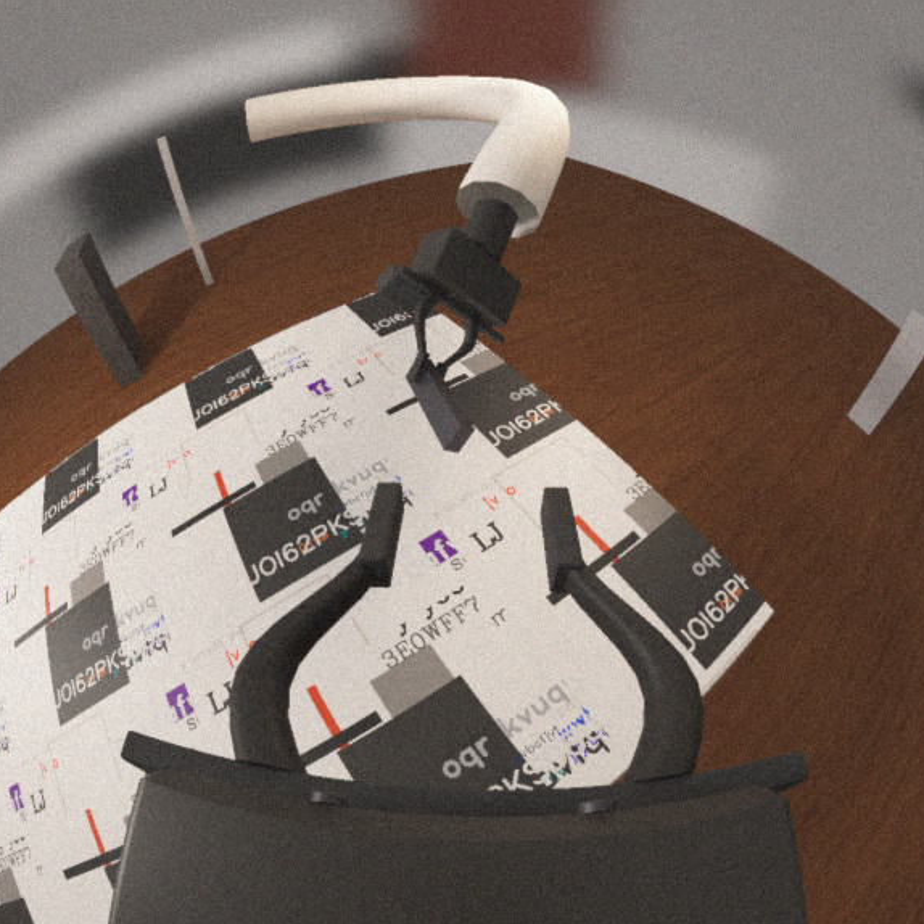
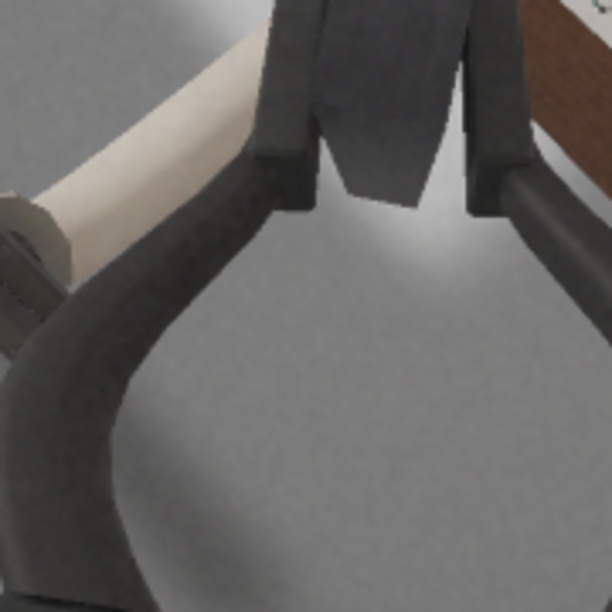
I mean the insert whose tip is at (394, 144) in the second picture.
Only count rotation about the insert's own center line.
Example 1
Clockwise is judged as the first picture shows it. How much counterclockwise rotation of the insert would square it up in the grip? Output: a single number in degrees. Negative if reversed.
-10
